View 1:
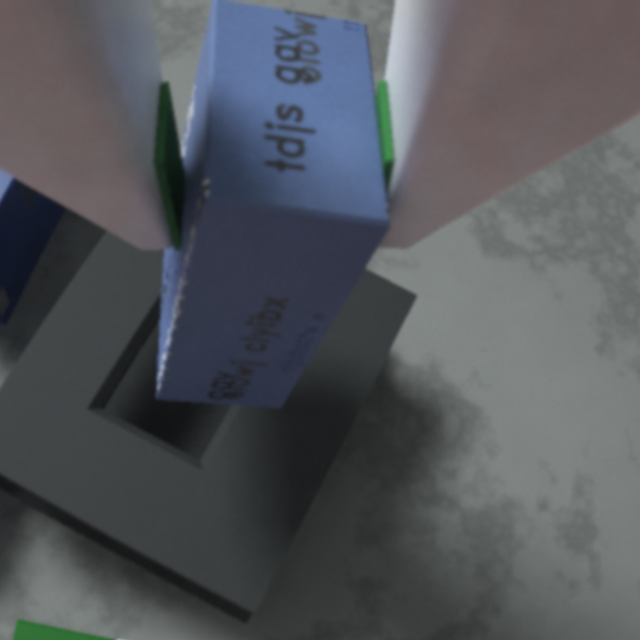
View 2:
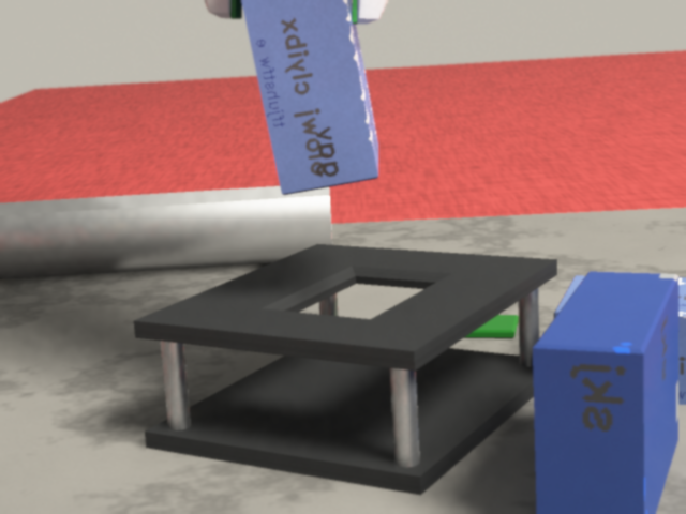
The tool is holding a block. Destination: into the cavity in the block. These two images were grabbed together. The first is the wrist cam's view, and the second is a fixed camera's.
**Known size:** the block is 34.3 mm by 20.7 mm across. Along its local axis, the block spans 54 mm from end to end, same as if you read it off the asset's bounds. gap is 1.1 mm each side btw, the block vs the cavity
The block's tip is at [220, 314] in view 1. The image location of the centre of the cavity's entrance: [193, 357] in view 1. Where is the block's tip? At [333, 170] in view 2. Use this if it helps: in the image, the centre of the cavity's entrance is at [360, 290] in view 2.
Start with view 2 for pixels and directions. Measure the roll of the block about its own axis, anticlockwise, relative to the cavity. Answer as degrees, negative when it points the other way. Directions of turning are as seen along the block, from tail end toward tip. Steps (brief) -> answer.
Across its tip, its midline runs from [290, 178] to [376, 162]
Matched to the cavity, that would run from [296, 173] to [371, 168]
So it's rolled about 28° anticlockwise
Final answer: 28
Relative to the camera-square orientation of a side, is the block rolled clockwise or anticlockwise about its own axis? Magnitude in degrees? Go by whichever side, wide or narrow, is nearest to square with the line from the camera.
Clockwise, 4°
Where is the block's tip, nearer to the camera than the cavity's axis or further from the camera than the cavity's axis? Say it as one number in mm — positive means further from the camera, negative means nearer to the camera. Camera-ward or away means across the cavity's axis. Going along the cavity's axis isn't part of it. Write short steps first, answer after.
View 2: tip at [333, 170], cavity at [360, 290]
View 1: tip at [220, 314], cavity at [193, 357]
Let g be the gap along the axis, d the offset away from view 2's camera, and s the offset to the right in view 2
s ≈ -4.5 mm
In view 2 it looks 27.1 mm out along the axis: 0.97 g + 0.25 d = 27.1
In view 1 it looks 7.5 mm out along the axis: 0.39 g - 0.92 d - 0.02 s = 7.5
Solving: g = 27.1 mm, d = 3.4 mm
Final answer: 3.4
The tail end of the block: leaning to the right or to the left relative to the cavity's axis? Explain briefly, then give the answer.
Tip at [333, 170]
30 mm back along its center line: [307, 37]
If it were straight, that would be at [325, 35]
The difference has a component of 17.8 px to the left
At about 4.59 px/mm, that's 17.8 / 4.59 = 3.9 mm
Its tail end leans asin(3.9 / 30) = 7° that way, so its tip points to the right
Final answer: Left
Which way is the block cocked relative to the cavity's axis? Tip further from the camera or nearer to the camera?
Further
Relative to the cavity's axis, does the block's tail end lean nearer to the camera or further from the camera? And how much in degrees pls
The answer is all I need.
Nearer, 3°
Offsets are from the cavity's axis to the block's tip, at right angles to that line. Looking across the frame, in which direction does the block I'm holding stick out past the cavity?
To the left.
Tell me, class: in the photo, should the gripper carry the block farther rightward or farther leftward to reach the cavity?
It should carry it farther rightward.
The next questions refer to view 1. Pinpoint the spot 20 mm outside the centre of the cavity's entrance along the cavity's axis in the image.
[193, 314]
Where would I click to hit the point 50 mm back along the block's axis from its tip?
[287, 121]
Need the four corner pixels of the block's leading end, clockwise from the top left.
[168, 230], [274, 241], [277, 406], [159, 397]
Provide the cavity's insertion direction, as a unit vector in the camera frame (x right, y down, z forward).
[-0.09, 0.26, 0.96]
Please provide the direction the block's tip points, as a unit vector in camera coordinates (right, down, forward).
[-0.22, 0.31, 0.93]
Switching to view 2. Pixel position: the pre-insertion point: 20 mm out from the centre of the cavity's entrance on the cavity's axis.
[355, 203]
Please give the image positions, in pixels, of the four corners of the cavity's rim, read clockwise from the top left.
[273, 306], [355, 268], [441, 274], [366, 315]
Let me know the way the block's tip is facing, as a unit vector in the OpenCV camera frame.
[0.19, 0.95, 0.26]
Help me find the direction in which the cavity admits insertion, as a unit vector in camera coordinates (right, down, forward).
[0.06, 0.97, 0.22]
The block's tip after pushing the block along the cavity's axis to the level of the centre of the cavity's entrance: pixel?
[340, 287]
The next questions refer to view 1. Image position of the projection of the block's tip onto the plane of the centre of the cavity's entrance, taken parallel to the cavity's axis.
[216, 372]
